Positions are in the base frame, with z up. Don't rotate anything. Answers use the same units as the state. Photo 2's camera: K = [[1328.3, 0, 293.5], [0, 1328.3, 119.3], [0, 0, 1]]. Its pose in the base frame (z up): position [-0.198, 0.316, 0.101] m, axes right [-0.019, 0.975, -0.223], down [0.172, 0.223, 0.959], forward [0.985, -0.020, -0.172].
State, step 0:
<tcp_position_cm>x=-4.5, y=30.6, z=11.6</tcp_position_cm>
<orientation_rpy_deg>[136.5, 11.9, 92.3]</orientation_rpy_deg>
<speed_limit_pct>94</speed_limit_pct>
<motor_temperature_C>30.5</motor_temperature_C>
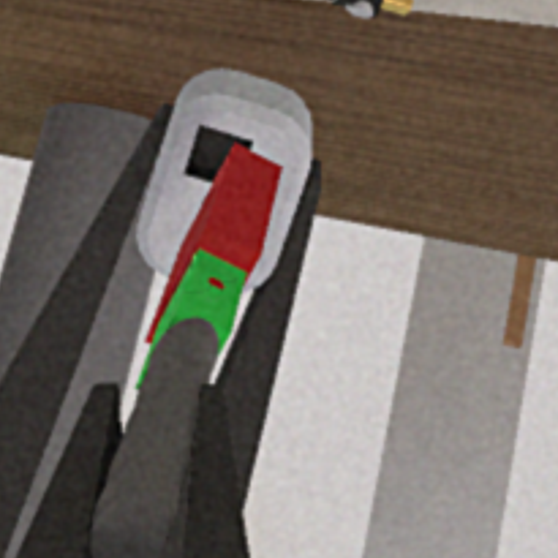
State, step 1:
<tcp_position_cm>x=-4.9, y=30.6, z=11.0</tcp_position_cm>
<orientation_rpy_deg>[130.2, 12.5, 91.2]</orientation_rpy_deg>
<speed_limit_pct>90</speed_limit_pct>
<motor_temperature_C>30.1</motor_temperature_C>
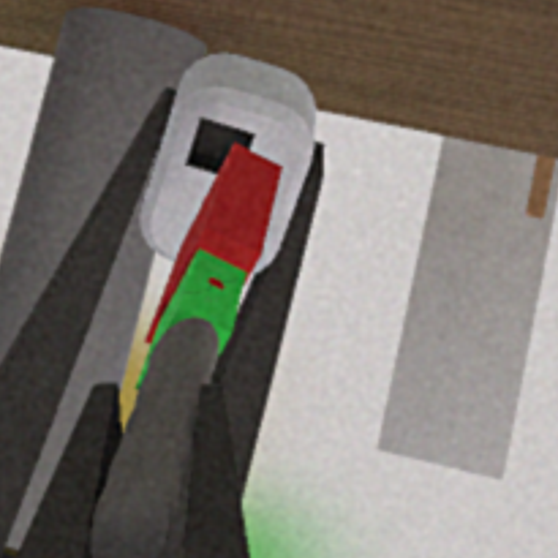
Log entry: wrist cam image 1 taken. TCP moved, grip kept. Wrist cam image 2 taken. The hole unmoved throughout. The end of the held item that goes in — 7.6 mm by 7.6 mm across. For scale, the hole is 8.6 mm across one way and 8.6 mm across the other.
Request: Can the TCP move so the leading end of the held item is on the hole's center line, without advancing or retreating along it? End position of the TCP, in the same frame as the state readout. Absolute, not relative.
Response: x=-4.9, y=30.2, z=11.1
